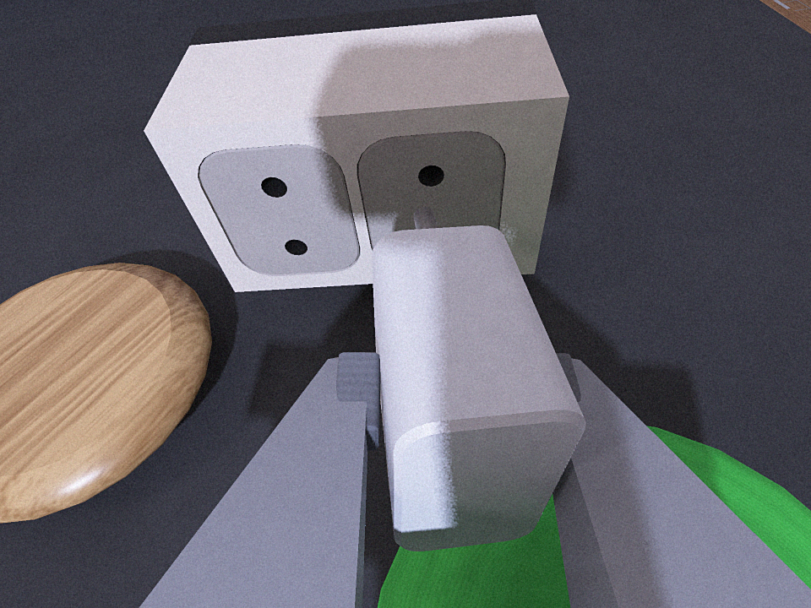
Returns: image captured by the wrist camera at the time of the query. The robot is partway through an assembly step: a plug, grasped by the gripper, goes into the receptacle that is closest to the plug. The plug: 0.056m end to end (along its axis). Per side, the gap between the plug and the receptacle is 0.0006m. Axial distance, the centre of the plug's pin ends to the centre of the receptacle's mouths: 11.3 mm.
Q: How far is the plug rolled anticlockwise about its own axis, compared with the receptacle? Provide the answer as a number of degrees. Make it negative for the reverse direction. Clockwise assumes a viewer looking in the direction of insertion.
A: -6
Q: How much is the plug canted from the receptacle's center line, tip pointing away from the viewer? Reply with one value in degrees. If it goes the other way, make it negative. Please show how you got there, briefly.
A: If it were straight, the plug would be seen about 46° from end-on
It's seen about 39° from end-on
Its back end leans 46 - 39 = 7° toward the viewer, so its tip points away from the viewer
So: 7
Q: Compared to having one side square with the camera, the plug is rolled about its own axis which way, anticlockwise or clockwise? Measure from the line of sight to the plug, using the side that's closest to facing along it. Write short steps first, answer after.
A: Across its tip, its midline runs from (412, 251) to (431, 250)
Square to the camera, that would run from (412, 252) to (430, 248)
So it's rolled about 12° clockwise
So: Clockwise
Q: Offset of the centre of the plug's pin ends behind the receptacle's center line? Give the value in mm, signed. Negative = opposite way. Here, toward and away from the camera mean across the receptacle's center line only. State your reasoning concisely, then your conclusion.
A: Tip at (421, 250), receptacle at (432, 209)
Gap along the axis ≈ 11.3 mm
Pushed straight in, it lands at (420, 215)
Its miss has a component of 5.6 px away from the viewer
Scale that way ≈ 3.23 px/mm
Offset = 5.6 / 3.23 = 1.7 mm
So: 1.7
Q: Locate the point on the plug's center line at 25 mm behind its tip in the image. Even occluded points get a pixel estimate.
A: (441, 334)
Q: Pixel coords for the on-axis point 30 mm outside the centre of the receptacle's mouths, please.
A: (439, 313)
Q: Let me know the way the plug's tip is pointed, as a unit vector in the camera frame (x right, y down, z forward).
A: [-0.12, -0.70, 0.71]
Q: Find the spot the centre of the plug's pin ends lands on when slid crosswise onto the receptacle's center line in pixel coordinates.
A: (435, 244)
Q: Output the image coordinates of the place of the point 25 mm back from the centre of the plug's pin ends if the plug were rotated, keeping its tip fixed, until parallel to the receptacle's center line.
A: (426, 346)
